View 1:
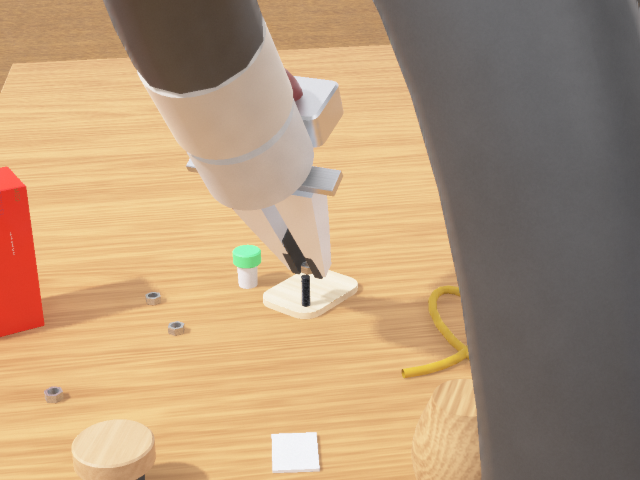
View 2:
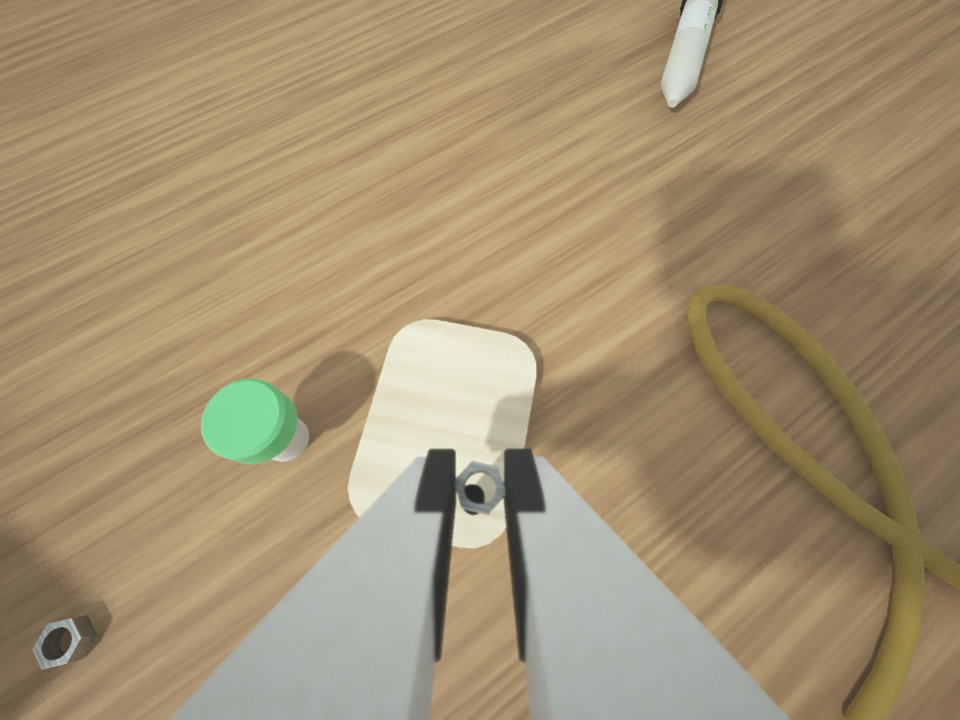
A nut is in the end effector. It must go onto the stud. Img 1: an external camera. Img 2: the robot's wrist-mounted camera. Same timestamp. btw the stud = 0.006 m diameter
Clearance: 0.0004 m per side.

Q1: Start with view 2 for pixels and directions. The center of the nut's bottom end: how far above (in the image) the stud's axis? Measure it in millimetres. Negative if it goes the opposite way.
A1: 1.4
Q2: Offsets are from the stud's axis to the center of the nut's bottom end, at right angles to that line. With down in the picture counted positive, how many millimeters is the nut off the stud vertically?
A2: -1.4 mm
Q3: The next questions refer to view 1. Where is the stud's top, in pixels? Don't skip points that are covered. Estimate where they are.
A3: (305, 276)
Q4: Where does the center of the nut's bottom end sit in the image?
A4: (309, 271)
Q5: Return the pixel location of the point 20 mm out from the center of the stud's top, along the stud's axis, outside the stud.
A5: (305, 248)
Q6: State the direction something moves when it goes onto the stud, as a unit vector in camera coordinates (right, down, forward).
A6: [0.01, 0.91, 0.41]
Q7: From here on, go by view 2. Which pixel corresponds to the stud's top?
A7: (471, 497)
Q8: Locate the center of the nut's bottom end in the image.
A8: (480, 489)
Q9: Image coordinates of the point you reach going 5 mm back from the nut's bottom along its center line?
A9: (479, 486)
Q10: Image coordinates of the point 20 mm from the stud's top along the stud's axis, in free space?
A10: (469, 488)
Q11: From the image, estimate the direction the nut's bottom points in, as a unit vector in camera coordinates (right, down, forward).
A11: [0.03, 0.37, 0.93]
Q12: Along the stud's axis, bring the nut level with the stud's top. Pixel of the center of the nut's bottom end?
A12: (480, 490)
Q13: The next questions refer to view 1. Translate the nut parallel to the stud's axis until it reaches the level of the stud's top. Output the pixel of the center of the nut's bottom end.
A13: (309, 275)
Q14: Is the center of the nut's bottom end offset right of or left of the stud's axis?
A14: right
